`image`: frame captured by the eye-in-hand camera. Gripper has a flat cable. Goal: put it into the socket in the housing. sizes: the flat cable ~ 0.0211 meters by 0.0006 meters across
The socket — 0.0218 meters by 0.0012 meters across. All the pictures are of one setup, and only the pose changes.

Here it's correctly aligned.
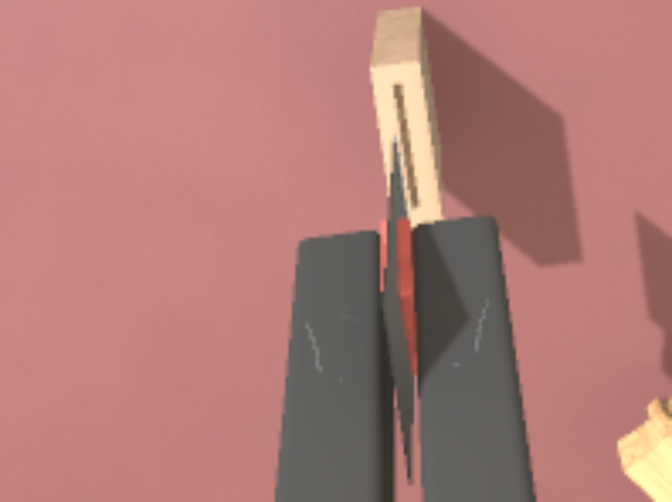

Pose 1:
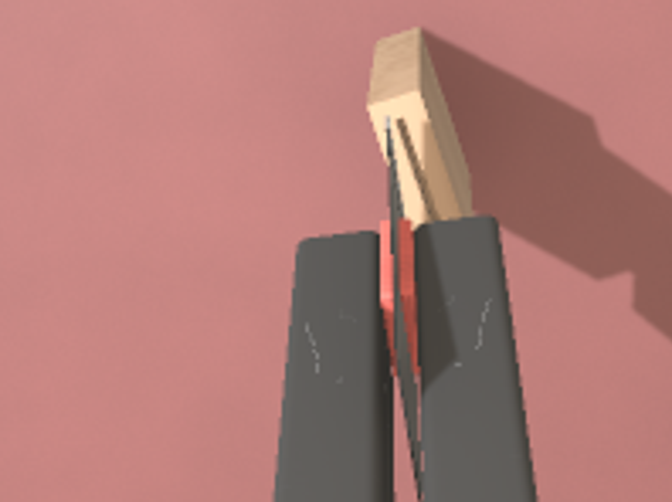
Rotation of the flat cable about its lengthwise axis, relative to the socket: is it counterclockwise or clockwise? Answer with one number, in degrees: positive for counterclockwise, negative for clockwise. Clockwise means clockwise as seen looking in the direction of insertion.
-10

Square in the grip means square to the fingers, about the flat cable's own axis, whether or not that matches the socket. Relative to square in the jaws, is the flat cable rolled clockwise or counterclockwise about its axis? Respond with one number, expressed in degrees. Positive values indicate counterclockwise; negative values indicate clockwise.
0

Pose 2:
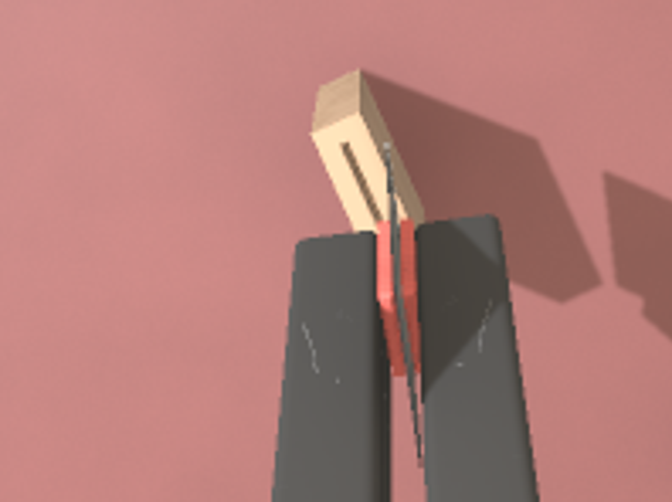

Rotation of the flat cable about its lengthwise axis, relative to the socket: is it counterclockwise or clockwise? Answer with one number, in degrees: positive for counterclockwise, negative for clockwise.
-16

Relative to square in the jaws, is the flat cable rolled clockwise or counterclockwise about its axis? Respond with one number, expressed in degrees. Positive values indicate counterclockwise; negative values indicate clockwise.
0

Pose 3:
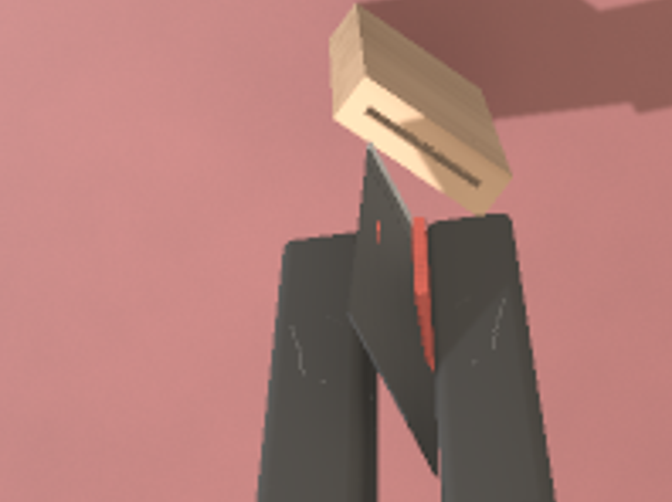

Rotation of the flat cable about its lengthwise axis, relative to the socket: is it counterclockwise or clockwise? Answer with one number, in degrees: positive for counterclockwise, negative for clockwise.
-26

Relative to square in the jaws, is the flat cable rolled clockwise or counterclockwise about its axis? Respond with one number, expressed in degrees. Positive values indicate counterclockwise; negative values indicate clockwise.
19

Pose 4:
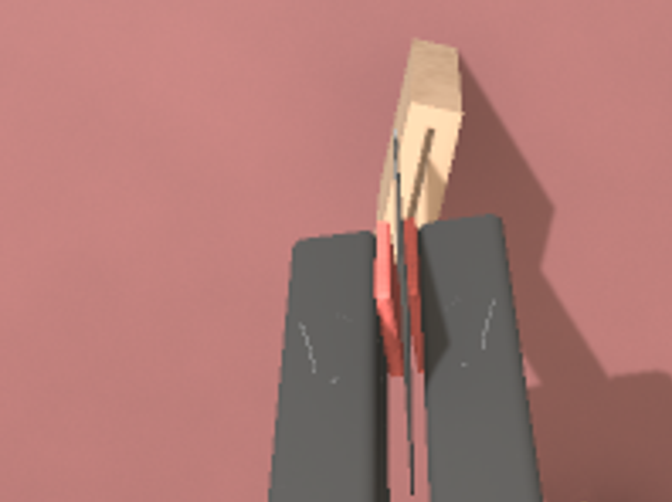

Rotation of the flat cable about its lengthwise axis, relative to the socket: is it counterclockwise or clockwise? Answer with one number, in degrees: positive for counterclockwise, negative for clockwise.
14

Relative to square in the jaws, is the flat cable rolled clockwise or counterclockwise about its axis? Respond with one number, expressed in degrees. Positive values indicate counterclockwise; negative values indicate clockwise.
-7

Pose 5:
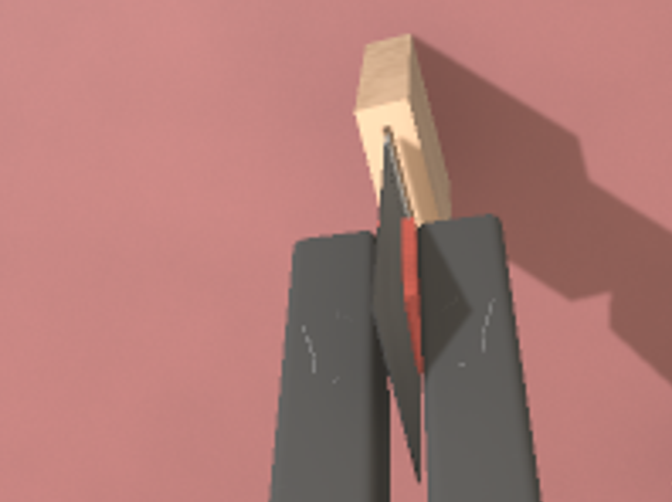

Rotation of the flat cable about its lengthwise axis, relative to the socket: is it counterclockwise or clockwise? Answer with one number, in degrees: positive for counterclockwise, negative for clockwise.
0

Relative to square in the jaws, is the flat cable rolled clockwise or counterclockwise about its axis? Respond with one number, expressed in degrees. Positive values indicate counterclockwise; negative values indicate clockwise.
6

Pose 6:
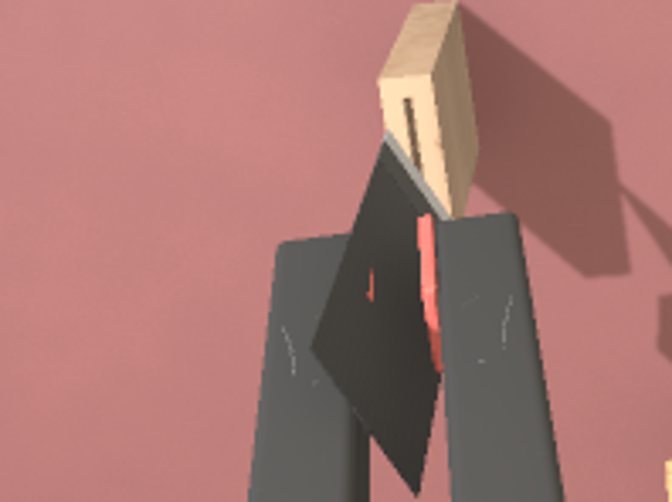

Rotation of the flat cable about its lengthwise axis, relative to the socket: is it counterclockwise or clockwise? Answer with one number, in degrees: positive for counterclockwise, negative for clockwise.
26

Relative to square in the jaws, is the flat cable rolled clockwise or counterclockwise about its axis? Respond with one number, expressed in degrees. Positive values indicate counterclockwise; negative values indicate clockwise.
27

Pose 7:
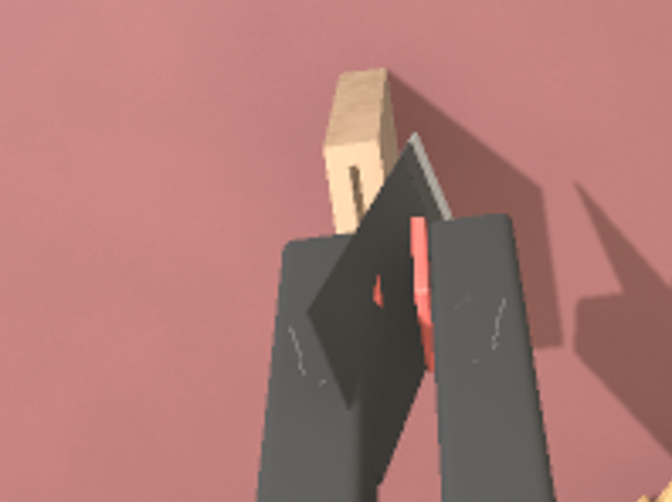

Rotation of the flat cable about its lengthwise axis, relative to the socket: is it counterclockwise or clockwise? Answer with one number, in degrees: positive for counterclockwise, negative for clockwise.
15

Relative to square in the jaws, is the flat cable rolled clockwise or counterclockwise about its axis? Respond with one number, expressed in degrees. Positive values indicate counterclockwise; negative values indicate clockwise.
15
